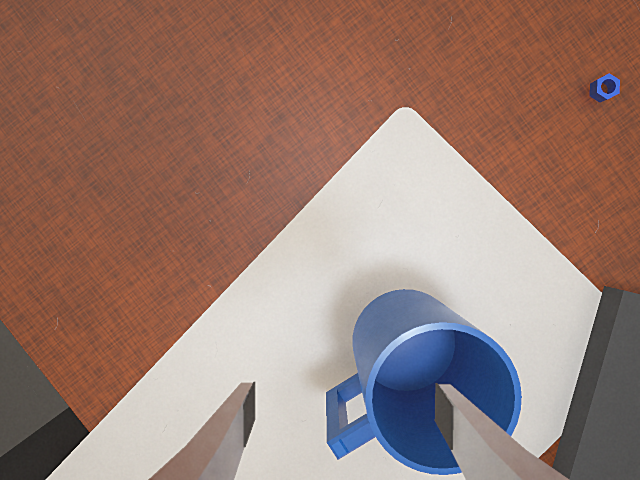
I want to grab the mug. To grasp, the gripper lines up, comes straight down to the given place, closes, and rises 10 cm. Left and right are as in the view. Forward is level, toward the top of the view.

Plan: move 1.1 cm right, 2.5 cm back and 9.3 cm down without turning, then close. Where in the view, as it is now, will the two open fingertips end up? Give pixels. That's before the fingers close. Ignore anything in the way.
(299, 373) and (410, 374)

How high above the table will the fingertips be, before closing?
6.3 cm

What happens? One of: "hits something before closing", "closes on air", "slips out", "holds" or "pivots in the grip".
holds
